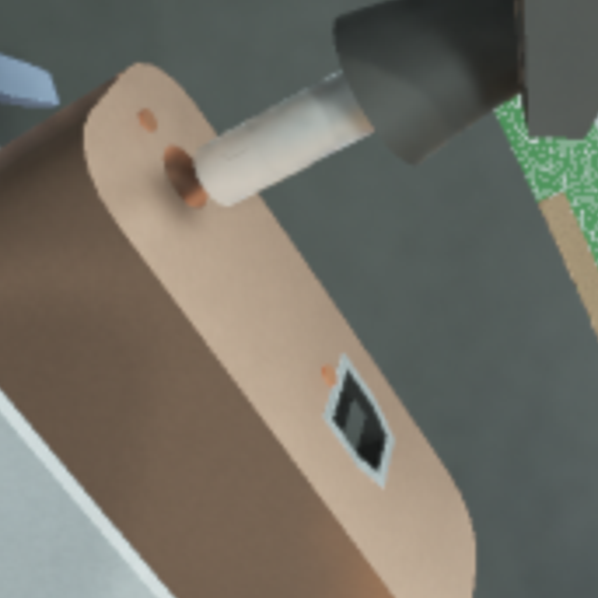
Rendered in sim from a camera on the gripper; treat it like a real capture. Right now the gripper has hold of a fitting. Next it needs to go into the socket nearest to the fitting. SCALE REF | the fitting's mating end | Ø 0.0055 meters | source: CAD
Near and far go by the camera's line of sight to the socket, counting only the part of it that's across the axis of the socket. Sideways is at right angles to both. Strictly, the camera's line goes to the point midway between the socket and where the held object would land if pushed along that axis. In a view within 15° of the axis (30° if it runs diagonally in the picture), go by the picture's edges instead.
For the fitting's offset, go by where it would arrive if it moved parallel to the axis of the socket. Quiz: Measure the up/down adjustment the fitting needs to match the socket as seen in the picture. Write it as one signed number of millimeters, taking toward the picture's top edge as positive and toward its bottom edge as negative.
+1.1 mm
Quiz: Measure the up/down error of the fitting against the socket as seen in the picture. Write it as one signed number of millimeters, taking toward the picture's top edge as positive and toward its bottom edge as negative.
-1.1 mm
